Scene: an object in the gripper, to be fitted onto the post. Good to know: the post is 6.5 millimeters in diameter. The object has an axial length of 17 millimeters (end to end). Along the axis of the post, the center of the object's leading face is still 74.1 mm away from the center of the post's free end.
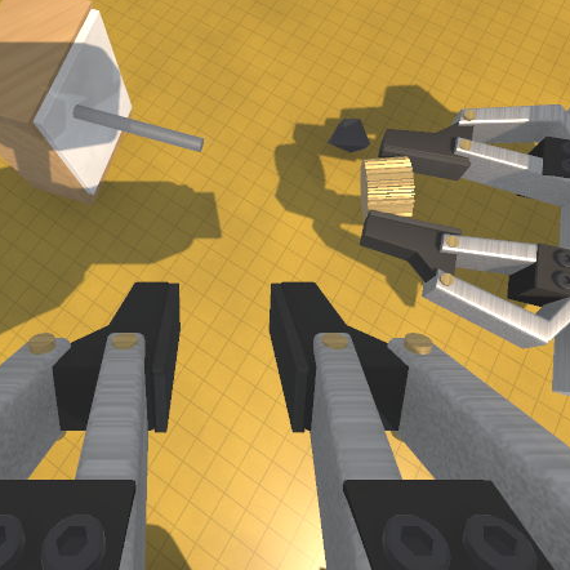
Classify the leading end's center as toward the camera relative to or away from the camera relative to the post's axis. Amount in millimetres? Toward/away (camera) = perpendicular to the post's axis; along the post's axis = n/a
Can't tell exactly from this view: somewhere between 5.0 mm toward and 8.0 mm away. I'd look again from closer, or from another side.
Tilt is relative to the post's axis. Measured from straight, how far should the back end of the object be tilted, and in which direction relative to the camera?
4°, away from the camera
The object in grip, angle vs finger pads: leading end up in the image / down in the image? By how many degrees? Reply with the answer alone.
Down, 15°
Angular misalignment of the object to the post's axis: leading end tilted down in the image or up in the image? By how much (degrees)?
Down, 19°
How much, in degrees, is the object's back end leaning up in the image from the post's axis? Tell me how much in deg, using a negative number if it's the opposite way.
19
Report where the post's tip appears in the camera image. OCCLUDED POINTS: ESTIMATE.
x=201, y=145
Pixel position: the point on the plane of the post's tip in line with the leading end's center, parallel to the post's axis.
x=202, y=146
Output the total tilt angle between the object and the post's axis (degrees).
19°
